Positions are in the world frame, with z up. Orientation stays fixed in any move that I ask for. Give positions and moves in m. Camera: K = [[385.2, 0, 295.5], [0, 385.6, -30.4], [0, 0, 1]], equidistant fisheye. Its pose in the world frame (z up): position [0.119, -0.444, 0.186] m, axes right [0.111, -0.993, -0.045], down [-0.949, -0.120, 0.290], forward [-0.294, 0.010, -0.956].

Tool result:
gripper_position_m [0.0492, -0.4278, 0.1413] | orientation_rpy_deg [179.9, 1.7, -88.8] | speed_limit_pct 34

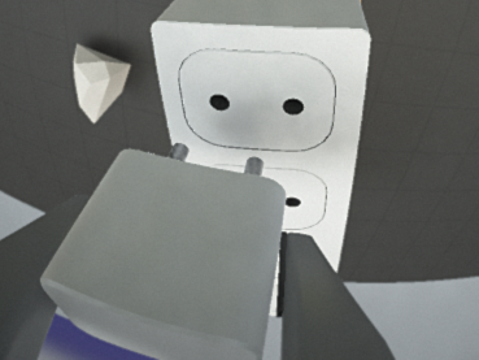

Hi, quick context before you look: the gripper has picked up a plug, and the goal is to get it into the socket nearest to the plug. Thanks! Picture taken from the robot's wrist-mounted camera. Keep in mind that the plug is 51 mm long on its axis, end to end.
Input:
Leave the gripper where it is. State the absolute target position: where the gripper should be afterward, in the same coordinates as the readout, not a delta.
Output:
[0.0492, -0.4278, 0.1413]

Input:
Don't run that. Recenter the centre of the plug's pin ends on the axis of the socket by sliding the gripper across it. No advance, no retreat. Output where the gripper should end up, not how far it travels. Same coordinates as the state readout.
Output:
[0.0589, -0.4354, 0.1413]
